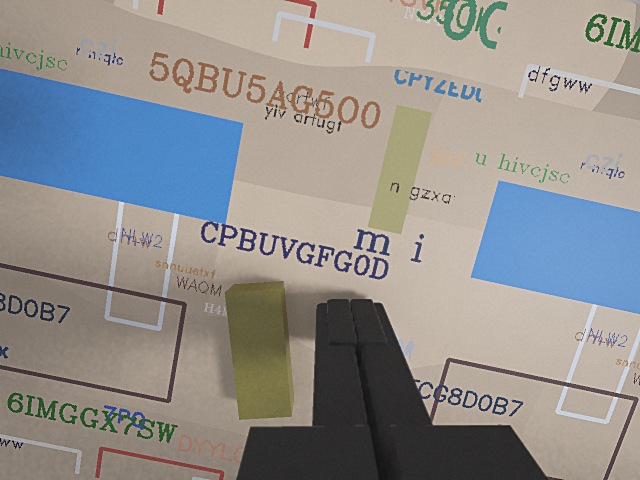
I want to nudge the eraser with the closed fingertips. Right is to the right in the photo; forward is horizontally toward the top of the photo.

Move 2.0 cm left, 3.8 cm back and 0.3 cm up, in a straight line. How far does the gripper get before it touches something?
About 2.2 cm

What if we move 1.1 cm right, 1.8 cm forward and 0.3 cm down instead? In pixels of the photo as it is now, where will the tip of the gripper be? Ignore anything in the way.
(377, 277)
